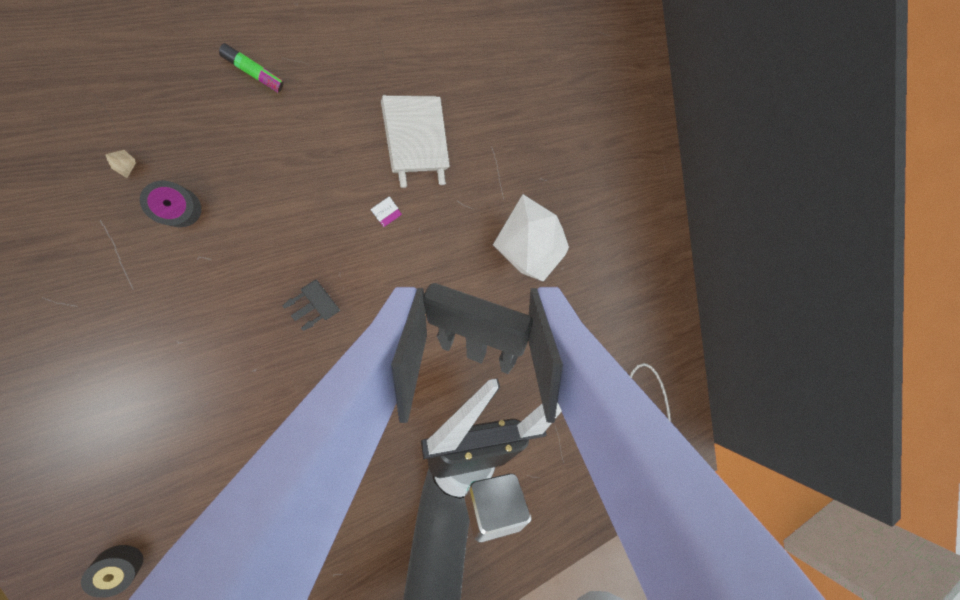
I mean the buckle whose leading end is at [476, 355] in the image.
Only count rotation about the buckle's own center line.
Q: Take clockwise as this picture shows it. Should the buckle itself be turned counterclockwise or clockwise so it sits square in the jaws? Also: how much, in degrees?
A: Counterclockwise, 22°

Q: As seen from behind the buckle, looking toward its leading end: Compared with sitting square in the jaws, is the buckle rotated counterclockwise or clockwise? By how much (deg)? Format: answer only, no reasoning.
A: Clockwise, 22°
